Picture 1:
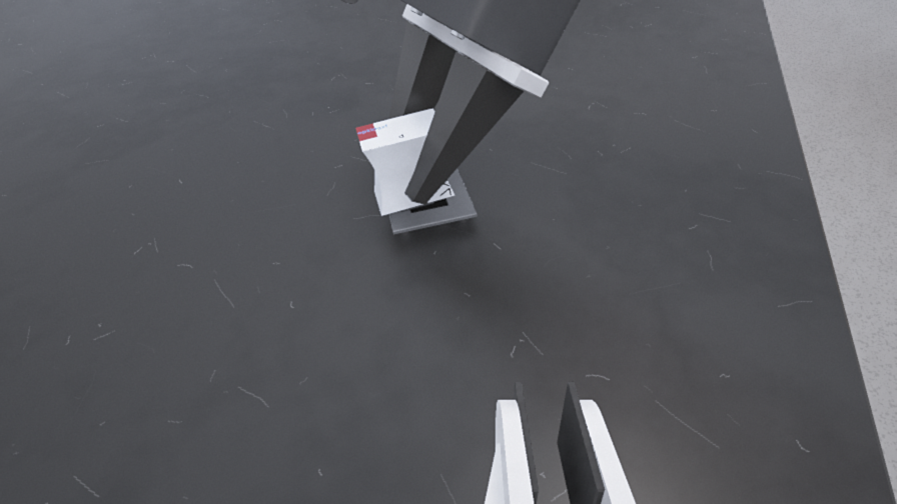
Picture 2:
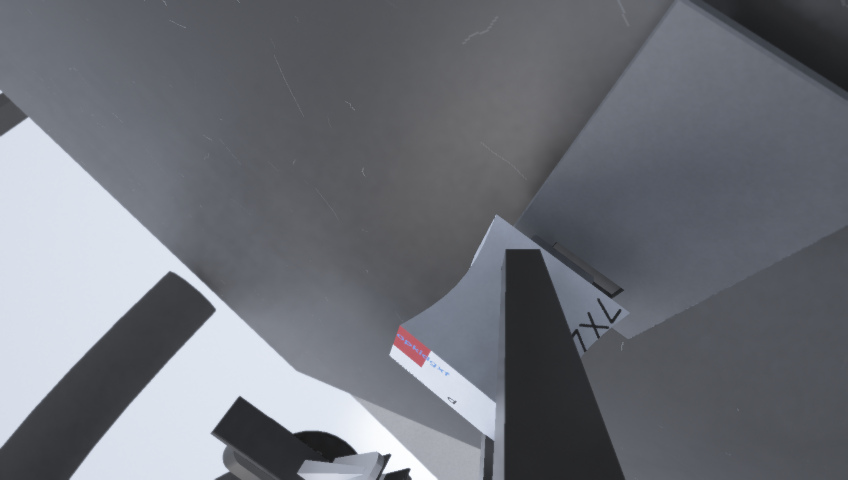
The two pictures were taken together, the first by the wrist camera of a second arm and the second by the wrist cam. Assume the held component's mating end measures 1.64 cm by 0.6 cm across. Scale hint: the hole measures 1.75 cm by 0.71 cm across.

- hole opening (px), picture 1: (428, 204)
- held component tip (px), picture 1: (416, 203)
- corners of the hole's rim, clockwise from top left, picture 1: (408, 203), (444, 195), (448, 205), (411, 212)
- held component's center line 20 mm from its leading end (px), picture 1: (408, 168)
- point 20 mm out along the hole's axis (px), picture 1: (423, 168)
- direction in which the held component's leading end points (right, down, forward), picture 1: [0.12, 0.71, 0.69]
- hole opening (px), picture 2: (583, 271)
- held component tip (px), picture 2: (560, 261)
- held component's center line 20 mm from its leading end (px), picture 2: (512, 325)
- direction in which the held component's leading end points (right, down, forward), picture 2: [0.61, -0.66, 0.45]
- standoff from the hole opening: 1.4 mm
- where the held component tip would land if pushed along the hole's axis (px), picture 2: (563, 256)
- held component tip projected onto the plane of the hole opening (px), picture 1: (416, 206)

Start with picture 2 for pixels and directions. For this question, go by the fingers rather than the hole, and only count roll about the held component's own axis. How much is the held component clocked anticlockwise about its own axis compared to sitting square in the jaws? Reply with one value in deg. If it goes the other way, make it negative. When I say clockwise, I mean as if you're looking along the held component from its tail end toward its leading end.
-11.4

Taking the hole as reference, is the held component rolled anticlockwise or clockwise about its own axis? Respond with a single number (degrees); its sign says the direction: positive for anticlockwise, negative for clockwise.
2.7

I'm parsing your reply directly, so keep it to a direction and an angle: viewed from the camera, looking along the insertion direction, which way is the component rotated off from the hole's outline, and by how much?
counterclockwise 2.7°

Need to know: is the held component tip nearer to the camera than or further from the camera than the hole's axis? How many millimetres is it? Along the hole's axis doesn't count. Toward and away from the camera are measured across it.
nearer, 1.0 mm

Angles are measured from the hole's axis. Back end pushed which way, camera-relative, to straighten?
Away from the camera.

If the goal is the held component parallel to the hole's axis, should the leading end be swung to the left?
yes
